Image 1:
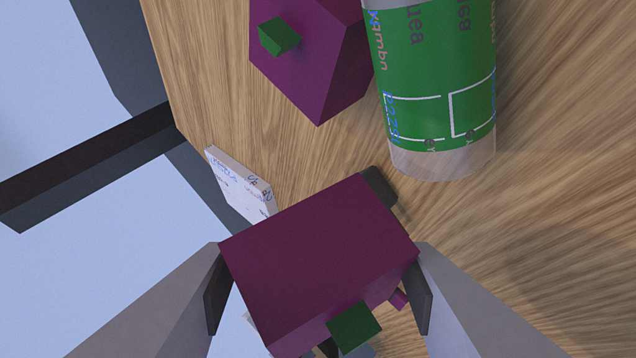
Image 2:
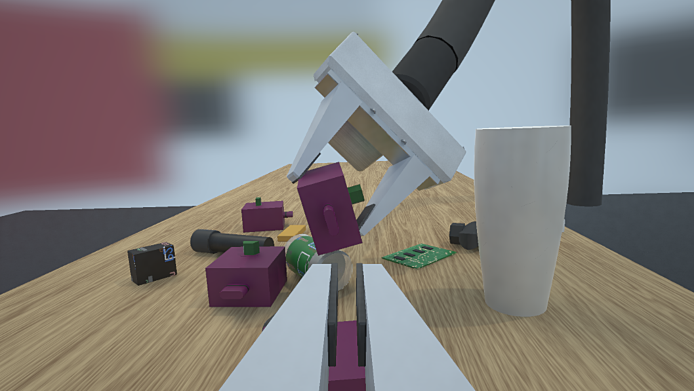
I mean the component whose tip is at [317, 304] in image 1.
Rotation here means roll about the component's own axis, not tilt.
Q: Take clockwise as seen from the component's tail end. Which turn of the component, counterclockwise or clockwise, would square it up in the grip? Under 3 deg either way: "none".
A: Clockwise

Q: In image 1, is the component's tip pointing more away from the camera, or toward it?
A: Away

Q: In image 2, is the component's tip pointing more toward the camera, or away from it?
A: Toward
